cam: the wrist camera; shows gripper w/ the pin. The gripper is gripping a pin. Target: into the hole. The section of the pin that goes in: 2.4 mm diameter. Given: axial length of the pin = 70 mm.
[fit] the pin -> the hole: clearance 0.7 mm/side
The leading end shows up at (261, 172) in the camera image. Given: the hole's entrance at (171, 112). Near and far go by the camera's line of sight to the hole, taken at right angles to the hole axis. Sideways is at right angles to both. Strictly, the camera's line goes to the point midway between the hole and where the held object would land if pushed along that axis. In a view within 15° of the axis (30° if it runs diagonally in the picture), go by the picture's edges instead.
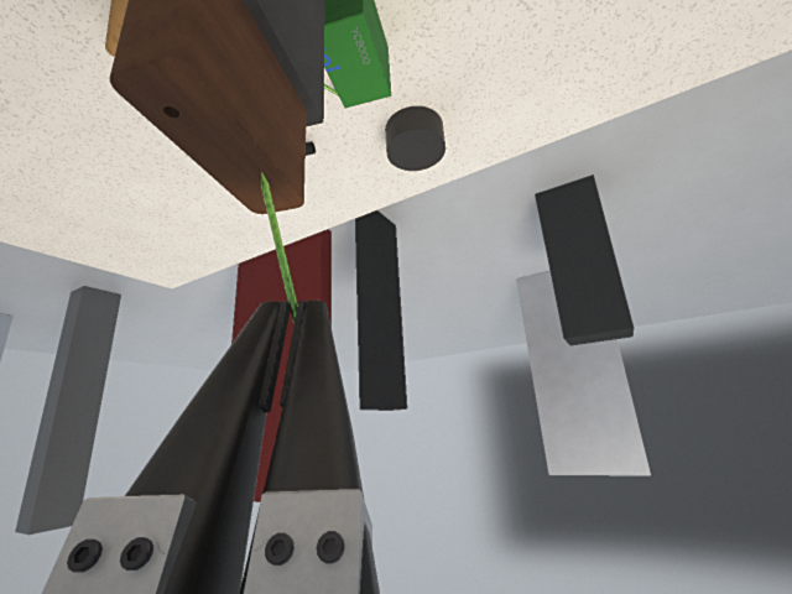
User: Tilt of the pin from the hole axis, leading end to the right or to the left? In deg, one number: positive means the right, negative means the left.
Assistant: -17
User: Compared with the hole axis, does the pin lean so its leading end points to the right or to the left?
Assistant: left
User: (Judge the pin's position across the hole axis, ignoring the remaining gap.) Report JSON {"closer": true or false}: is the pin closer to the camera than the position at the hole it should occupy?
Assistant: {"closer": false}
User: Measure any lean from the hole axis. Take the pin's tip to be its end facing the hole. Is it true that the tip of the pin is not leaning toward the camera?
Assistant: No
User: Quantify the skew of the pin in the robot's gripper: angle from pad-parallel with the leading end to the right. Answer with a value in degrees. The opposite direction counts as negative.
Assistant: -13
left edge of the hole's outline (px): (163, 109)
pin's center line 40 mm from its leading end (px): (292, 299)
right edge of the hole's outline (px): (179, 114)
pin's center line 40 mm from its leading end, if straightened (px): (253, 296)
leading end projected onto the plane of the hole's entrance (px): (263, 155)
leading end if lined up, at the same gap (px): (168, 131)
